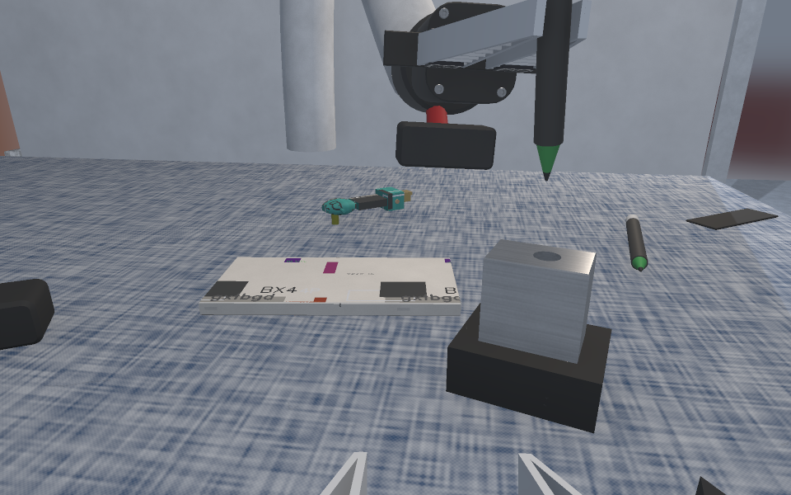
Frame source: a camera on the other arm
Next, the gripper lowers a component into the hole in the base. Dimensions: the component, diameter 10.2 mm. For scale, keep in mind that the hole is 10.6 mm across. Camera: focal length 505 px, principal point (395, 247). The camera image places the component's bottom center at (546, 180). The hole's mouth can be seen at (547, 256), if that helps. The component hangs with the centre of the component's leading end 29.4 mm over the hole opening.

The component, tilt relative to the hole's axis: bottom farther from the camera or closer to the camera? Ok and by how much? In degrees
Farther, 12°
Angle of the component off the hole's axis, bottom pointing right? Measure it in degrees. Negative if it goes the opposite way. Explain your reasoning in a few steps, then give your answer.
Bottom at (546, 180)
50 mm back along its center line: (553, 36)
If it were straight, that would be at (561, 34)
The difference has a component of 7.3 px left
At about 3.16 px/mm, that's 7.3 / 3.16 = 2.3 mm
Its upper end leans asin(2.3 / 50) = 3° that way, so its bottom points right
Final answer: 3
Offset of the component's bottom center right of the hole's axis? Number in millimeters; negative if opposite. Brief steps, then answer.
Bottom at (546, 180), hole at (547, 256)
Gap along the axis ≈ 29.4 mm
Pushed straight in, it lands at (538, 254)
Its miss has a component of 8.4 px left
Scale that way ≈ 2.67 px/mm
Offset = 8.4 / 2.67 = 3.1 mm
Final answer: -3.1
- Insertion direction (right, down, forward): [0.00, 0.94, 0.34]
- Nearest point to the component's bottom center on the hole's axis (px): (555, 181)
